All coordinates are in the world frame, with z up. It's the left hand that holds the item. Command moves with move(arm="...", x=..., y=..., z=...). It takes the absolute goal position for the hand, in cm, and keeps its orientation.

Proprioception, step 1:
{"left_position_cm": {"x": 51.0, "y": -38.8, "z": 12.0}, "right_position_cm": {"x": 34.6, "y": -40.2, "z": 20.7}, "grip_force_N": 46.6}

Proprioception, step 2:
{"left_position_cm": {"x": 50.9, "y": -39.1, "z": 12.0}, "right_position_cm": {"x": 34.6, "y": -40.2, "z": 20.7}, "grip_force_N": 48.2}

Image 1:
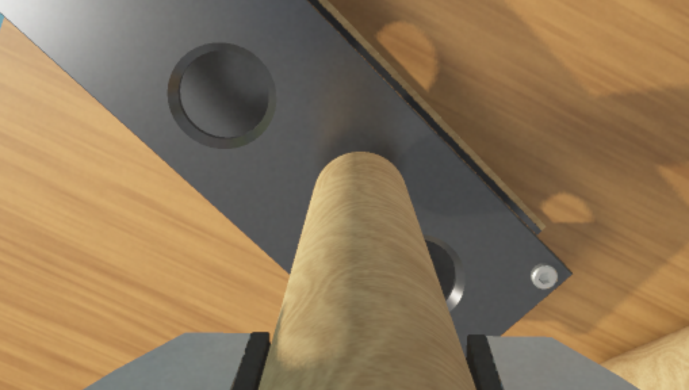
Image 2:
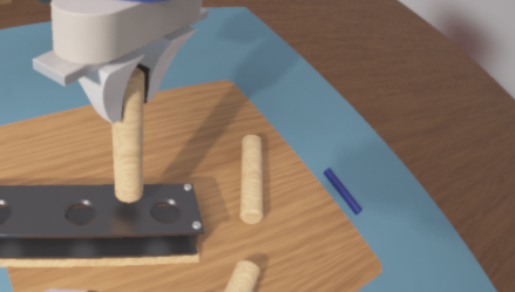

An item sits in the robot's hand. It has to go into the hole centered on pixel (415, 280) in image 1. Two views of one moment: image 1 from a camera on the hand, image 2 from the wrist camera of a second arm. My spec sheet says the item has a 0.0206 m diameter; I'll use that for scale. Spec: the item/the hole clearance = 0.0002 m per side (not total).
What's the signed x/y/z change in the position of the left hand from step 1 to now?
{"x": -0.1, "y": -0.3, "z": 0.0}
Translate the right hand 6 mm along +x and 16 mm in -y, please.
move(arm="right", x=35.2, y=-41.8, z=20.7)
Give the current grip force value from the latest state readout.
48.2 N
